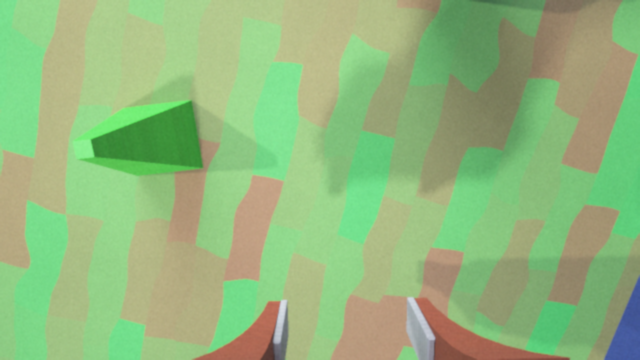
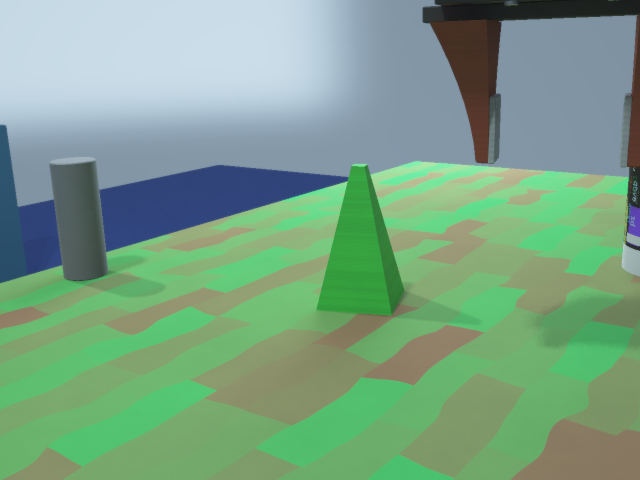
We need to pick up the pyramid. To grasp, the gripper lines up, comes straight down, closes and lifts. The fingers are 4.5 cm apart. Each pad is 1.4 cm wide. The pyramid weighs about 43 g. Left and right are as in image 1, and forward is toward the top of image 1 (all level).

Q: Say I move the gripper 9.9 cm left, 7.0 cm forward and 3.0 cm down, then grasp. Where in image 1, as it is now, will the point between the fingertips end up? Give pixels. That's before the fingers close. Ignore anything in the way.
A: (112, 128)

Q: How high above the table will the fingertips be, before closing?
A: 5.8 cm

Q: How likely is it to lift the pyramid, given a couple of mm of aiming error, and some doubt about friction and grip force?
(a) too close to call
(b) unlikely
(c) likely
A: c

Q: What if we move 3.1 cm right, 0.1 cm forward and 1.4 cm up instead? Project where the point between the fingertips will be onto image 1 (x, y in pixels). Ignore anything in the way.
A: (441, 334)

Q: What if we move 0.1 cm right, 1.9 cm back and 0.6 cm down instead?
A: (348, 351)

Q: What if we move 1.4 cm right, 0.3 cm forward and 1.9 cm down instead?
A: (377, 284)

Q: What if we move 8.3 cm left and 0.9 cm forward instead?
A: (124, 295)

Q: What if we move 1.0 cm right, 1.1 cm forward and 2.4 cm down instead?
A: (366, 263)

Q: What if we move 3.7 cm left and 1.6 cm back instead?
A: (252, 353)

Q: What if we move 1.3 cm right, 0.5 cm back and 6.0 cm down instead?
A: (362, 264)
